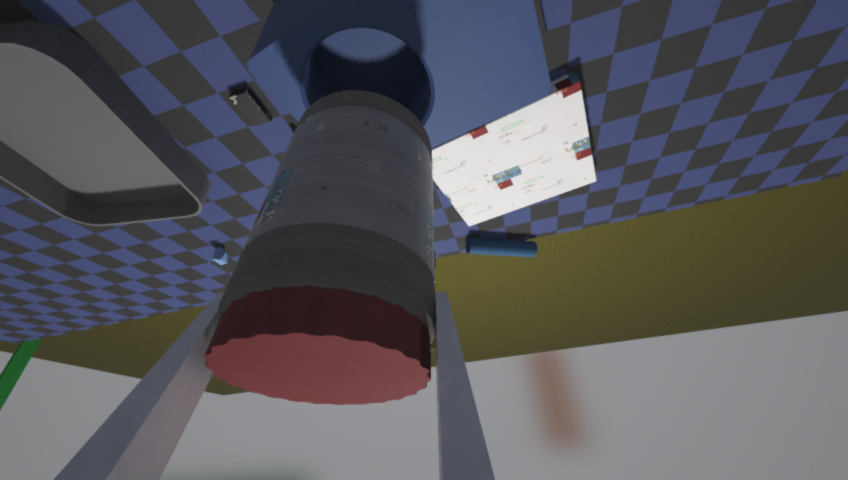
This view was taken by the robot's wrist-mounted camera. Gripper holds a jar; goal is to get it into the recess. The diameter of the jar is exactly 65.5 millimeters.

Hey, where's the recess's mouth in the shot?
(368, 97)

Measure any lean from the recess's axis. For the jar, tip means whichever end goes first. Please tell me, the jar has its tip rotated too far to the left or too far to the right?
Too far to the right.

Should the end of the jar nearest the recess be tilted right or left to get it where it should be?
left

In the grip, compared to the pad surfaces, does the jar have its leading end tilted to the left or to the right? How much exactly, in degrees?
0°

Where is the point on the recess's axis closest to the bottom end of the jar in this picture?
(366, 141)

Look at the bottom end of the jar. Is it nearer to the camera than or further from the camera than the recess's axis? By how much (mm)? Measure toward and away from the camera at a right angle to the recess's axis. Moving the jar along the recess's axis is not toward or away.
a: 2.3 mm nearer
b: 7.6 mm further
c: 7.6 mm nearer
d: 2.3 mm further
b

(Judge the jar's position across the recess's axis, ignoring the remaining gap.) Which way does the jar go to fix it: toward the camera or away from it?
Toward the camera, 7.6 mm.

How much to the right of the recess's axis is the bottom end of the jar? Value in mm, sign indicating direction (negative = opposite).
-0.1

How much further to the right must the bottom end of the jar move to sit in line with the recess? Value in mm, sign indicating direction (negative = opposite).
0.1

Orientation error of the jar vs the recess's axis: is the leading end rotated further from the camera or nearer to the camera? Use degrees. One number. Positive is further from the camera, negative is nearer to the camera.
4

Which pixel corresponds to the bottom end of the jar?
(365, 153)

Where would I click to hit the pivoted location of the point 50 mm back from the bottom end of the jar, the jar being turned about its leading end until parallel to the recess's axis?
(361, 236)

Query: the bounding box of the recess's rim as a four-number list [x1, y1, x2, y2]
[303, 30, 430, 146]
